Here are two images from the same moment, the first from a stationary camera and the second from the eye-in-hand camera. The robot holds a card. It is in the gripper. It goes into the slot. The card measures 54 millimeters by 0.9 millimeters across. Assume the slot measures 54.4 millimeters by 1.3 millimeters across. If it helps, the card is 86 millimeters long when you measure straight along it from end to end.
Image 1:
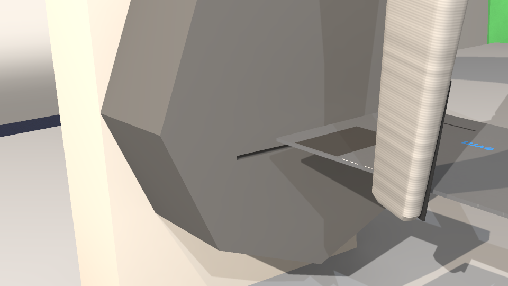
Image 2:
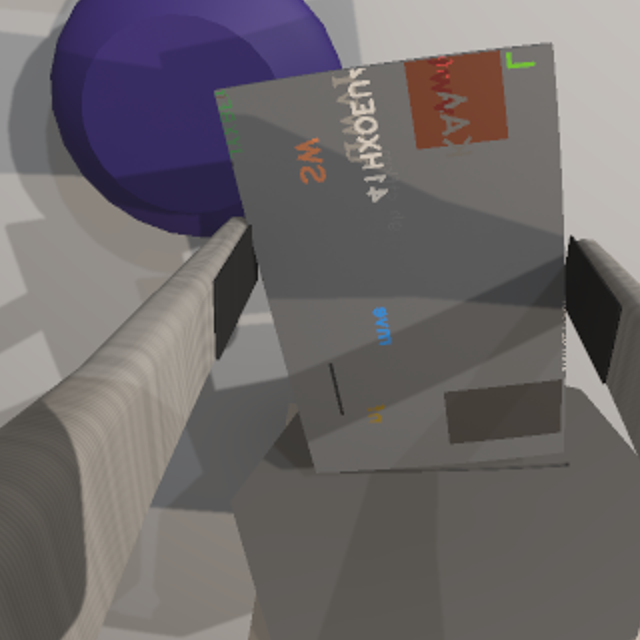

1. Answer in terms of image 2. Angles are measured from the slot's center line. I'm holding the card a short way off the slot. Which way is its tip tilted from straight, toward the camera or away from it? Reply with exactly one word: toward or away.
toward
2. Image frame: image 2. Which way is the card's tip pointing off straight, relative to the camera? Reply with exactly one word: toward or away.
toward
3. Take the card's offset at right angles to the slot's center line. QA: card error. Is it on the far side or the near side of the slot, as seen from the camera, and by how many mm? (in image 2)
Near side, 6.8 mm
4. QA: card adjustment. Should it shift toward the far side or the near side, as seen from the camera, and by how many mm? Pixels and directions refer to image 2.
Far side, 6.8 mm
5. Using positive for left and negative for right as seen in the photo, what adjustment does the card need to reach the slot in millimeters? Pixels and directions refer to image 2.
-3.5 mm
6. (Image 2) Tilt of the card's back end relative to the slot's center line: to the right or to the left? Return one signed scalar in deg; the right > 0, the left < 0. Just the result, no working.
-7
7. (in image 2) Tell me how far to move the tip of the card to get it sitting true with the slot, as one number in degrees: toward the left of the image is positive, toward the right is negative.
7°
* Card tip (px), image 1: (346, 121)
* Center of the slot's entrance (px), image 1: (314, 140)
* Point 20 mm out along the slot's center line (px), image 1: (360, 153)
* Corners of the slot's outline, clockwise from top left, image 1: (239, 155), (379, 123), (379, 127), (240, 159)
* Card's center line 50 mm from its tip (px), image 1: (506, 165)
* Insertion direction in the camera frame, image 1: [-0.56, -0.17, 0.81]
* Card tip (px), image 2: (439, 464)
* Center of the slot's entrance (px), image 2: (454, 469)
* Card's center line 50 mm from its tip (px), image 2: (411, 265)
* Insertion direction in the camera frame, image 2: [0.07, 0.85, 0.52]
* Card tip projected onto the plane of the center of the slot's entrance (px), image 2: (437, 491)
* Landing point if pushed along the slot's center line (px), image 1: (324, 116)
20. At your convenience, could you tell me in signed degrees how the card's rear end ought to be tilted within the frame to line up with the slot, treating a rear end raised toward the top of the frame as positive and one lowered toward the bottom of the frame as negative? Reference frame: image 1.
+2°
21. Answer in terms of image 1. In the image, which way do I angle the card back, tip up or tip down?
Tip down
